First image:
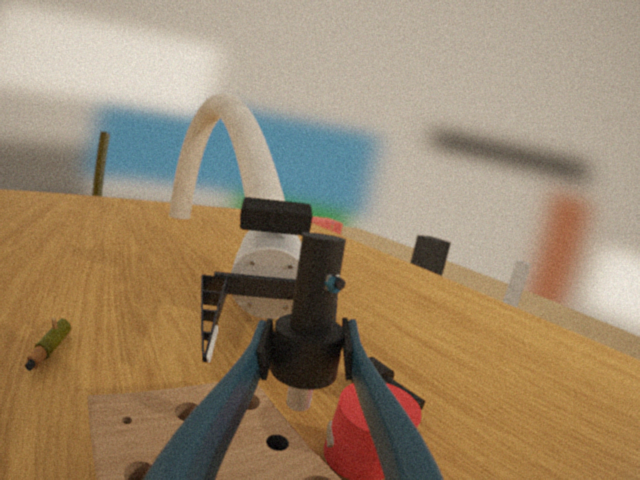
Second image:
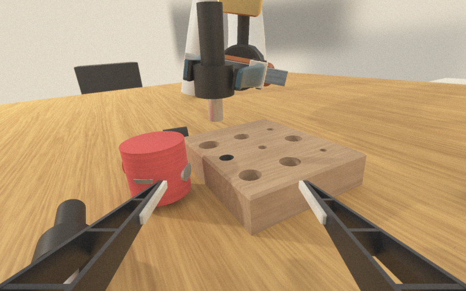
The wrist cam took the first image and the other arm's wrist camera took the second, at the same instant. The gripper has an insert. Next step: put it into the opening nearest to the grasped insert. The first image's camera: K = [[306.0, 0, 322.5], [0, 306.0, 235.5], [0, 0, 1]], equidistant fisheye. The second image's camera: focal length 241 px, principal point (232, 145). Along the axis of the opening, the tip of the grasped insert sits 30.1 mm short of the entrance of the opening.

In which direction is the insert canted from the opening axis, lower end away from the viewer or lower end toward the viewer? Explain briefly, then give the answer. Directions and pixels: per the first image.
If it were straight, the insert would be seen about 48° from end-on
It's seen about 51° from end-on
Its upper end leans 51 - 48 = 3° away from the viewer, so its lower end points toward the viewer
Final answer: toward

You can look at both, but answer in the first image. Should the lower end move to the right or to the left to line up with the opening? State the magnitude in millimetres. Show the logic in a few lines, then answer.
Lower end at (298, 404), opening at (277, 442)
Gap along the axis ≈ 30.1 mm
Pushed straight in, it lands at (288, 445)
Its miss has a component of 11.5 px to the right
Scale that way ≈ 2.06 px/mm
Offset = 11.5 / 2.06 = 5.6 mm
Final answer: 5.6 mm left

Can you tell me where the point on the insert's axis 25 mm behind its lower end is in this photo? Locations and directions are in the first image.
(305, 357)

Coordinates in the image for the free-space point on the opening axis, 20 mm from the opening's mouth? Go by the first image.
(282, 415)

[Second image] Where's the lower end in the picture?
(216, 119)

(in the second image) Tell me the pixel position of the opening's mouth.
(226, 157)

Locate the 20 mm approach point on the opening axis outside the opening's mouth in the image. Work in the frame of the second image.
(224, 133)

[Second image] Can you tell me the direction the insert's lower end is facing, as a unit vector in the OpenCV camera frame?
[0.03, 0.91, 0.42]

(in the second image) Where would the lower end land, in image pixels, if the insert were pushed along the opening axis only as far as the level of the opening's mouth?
(219, 156)
